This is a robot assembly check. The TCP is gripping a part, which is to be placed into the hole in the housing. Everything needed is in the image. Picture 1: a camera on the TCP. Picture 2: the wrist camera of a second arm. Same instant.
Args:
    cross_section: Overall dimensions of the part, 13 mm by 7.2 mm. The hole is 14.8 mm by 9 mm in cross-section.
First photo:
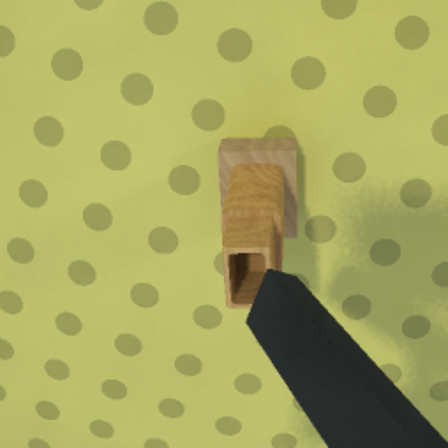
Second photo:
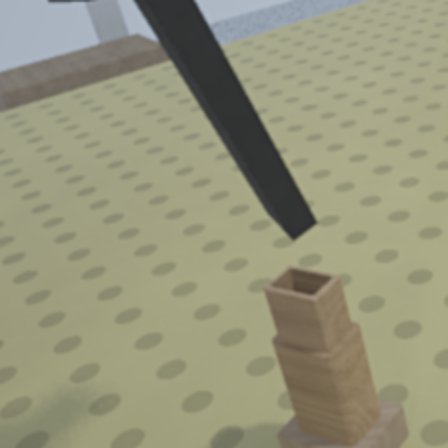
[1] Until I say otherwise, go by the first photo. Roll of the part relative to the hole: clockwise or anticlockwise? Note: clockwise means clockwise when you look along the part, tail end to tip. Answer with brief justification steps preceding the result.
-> Across its tip, its midline runs from (259, 325) to (282, 271)
Matched to the hole, that would run from (272, 325) to (269, 271)
So it's rolled about 26° clockwise
Answer: Clockwise
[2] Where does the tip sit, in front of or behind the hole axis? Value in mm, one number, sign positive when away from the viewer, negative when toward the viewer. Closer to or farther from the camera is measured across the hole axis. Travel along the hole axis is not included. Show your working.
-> The first photo: tip at (270, 298), hole at (247, 279)
The second photo: tip at (292, 218), hole at (301, 281)
Let g be the gap along the axis, d the offset away from the first photo's camera, and s the offset to the right in the first photo
s ≈ 5.6 mm
In the first photo it looks 3.5 mm out along the axis: 0.52 g + 0.85 d - 0.03 s = 3.5
In the second photo it looks 14.8 mm out along the axis: 0.85 g + 0.42 d - 0.32 s = 14.8
Solving: g = 24.9 mm, d = -10.9 mm
Answer: -10.9
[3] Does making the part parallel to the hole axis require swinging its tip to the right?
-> Yes
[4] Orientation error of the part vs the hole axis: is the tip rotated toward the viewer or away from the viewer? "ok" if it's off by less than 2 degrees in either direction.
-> Away
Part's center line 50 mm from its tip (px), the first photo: (374, 433)
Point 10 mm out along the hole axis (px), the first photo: (245, 301)
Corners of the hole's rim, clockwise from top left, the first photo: (227, 253), (264, 253), (267, 304), (231, 304)
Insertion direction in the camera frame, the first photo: [-0.02, -0.45, 0.89]
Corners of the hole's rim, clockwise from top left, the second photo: (269, 286), (290, 267), (333, 276), (313, 296)
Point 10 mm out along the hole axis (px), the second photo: (292, 249)
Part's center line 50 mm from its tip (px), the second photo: (194, 52)
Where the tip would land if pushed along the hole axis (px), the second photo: (315, 303)
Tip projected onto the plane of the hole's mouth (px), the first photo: (274, 243)
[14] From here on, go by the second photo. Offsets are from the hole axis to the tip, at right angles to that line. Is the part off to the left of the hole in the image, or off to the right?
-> It's off to the right.
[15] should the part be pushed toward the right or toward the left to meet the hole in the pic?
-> toward the left
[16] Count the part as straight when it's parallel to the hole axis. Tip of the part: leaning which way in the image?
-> Right
